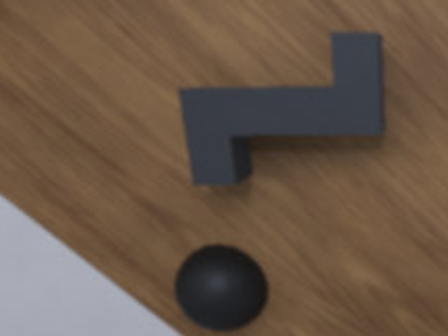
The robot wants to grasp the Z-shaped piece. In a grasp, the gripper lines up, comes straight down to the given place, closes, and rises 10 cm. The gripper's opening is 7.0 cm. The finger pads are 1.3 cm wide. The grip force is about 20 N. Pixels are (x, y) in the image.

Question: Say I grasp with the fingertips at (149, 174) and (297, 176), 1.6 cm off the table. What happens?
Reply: It's held firmly, and lifts cleanly.
